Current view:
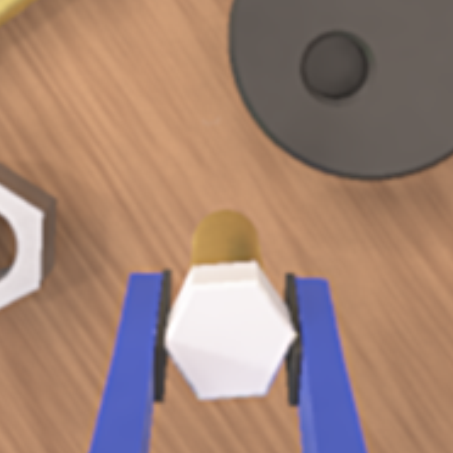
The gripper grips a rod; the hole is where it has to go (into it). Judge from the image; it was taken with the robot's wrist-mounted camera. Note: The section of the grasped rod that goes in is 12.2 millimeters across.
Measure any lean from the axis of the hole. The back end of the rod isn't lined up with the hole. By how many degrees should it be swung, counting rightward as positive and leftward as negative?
-2°
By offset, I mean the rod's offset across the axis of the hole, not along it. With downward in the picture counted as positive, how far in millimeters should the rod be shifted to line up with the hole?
-31.5 mm
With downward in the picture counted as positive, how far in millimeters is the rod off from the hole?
+31.5 mm
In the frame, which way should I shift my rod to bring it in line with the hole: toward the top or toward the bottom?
top
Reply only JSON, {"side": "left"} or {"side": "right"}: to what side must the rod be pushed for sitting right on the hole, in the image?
{"side": "right"}
